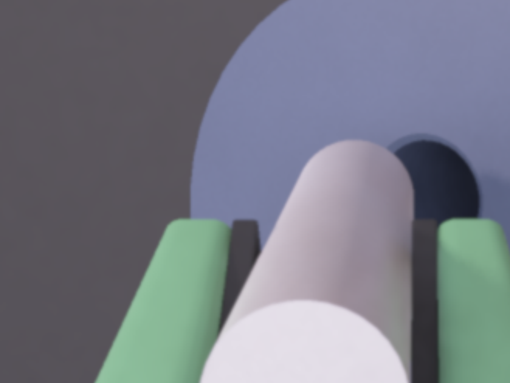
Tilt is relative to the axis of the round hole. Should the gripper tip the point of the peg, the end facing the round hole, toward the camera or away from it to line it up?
Toward the camera
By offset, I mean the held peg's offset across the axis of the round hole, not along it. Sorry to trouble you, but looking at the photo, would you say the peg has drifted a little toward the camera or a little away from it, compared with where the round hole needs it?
toward
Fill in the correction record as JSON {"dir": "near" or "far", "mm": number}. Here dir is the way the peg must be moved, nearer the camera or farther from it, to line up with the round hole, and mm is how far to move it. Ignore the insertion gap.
{"dir": "far", "mm": 1.3}
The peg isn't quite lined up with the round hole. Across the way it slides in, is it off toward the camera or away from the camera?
toward
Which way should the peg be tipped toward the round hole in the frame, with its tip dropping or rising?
dropping
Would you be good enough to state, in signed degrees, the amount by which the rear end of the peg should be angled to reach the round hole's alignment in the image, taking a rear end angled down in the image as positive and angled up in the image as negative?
-9.9°
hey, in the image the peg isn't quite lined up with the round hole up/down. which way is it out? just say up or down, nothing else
up
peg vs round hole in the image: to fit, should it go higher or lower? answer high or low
low
